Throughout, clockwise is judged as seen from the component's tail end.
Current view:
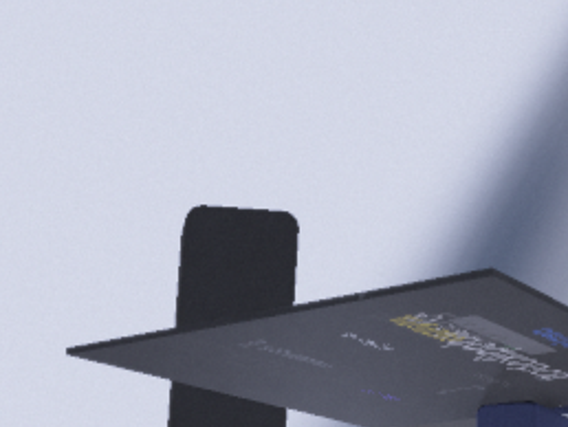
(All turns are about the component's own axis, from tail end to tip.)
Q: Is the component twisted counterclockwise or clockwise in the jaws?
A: clockwise
